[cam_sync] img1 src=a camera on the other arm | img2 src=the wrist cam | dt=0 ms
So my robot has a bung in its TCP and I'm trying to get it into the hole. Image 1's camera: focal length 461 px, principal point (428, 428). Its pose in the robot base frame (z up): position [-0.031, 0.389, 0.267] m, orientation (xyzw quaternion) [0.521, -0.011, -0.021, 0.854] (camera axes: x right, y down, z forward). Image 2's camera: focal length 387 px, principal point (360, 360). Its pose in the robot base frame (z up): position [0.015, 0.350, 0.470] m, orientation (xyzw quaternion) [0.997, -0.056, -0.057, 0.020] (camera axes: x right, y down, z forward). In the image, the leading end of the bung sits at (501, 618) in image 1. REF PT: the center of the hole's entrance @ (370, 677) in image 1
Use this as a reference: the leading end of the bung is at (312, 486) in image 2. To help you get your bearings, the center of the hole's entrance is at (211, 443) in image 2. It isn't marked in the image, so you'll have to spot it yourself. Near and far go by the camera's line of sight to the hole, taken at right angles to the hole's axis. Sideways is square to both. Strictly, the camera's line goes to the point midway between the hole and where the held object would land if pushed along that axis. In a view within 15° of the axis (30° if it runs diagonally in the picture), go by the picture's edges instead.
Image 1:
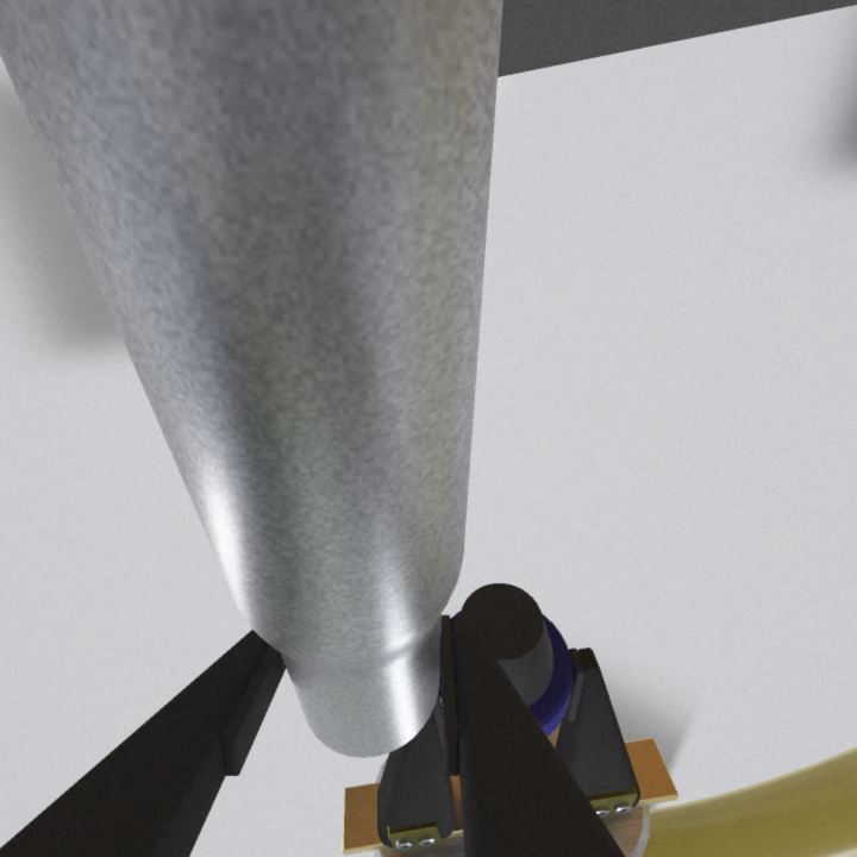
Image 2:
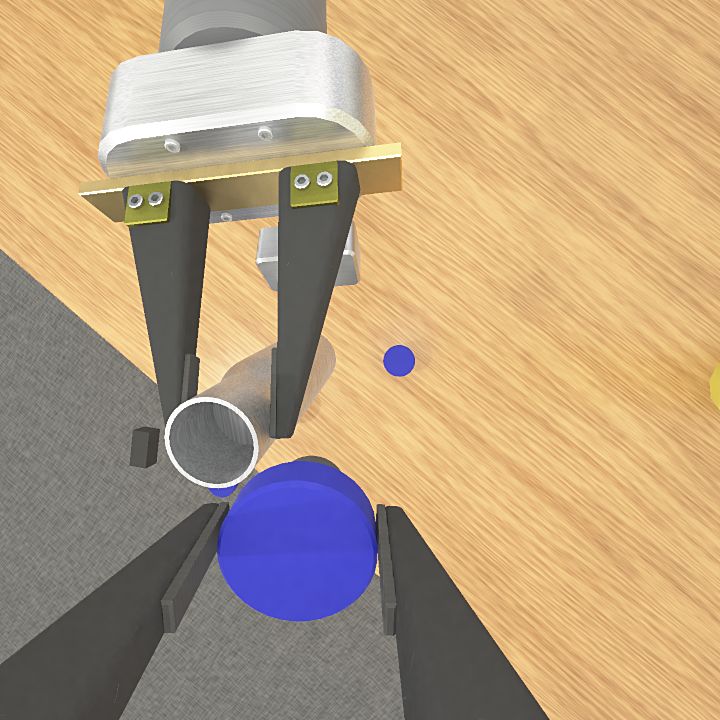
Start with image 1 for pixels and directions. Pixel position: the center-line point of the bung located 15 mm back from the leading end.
(501, 650)
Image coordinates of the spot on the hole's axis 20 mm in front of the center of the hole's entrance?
(376, 717)
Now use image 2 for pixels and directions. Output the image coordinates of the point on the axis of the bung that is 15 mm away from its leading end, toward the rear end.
(305, 517)
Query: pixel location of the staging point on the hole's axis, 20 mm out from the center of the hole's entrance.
(173, 477)
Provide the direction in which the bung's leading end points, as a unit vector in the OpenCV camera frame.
[-0.01, -0.21, 0.98]
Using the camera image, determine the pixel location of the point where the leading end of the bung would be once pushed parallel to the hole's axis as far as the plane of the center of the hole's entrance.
(313, 484)
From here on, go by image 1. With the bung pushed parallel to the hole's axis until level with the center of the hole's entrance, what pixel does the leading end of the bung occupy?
(501, 616)
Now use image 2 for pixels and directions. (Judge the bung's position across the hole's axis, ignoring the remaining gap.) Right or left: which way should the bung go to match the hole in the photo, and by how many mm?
Left, 32 mm
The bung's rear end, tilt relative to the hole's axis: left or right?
Right
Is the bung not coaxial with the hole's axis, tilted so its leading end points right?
No
